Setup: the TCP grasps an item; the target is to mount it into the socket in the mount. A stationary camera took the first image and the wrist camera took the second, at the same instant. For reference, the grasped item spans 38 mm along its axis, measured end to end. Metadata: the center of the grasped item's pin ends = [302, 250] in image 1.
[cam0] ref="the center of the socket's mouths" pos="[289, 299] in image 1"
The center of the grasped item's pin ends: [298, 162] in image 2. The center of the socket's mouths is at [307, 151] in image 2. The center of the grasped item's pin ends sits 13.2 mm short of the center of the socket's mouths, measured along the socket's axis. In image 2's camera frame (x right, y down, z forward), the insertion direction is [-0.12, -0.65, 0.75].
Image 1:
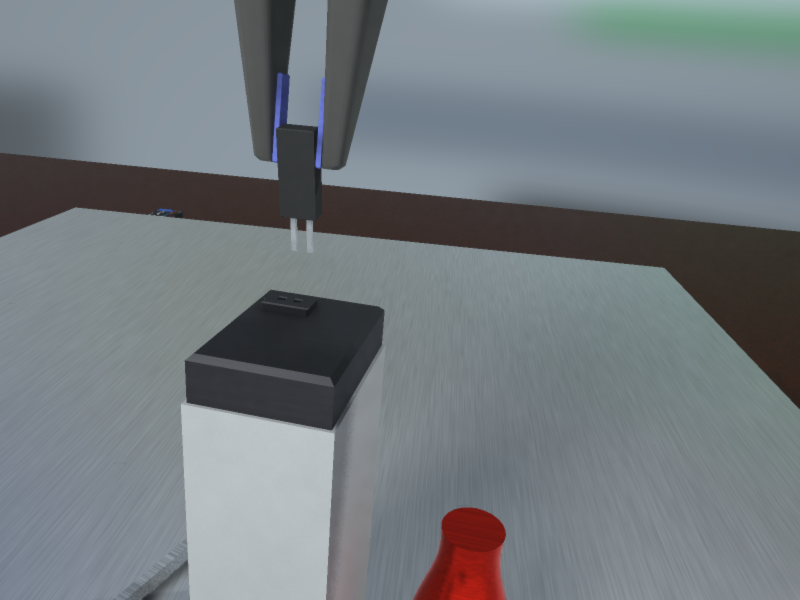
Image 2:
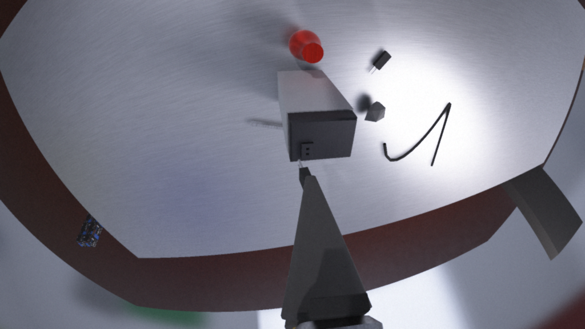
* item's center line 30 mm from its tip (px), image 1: [299, 155]
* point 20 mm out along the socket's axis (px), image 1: [290, 236]
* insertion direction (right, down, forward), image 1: [-0.08, 0.93, 0.36]
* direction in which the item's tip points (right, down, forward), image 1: [-0.04, 0.88, 0.47]
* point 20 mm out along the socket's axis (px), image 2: [312, 168]
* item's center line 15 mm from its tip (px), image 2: [304, 176]
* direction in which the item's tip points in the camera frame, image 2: [-0.25, -0.64, 0.73]
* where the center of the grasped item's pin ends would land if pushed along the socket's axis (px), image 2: [296, 152]
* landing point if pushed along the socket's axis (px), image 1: [301, 290]
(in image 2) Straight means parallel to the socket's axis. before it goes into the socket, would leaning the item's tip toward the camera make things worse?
yes
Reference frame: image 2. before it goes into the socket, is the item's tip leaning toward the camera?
yes
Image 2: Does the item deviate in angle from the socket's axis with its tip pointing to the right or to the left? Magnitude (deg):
left, 7 deg
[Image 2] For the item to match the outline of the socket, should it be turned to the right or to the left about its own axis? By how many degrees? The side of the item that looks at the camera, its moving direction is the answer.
Can't tell exactly from this view: probably between 17 deg left and 11 deg right. I'd look again from closer, or from another side.
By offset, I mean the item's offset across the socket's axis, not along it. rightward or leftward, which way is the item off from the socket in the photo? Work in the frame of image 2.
leftward
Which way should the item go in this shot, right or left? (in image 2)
It should go right.
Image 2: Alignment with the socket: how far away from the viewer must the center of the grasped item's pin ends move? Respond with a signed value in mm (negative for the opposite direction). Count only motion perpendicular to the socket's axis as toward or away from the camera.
2.4
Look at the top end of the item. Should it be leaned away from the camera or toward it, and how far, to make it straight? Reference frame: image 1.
Away from the camera, 7 degrees
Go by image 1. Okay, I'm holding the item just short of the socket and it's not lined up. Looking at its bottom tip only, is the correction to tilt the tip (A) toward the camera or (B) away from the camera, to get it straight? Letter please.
A
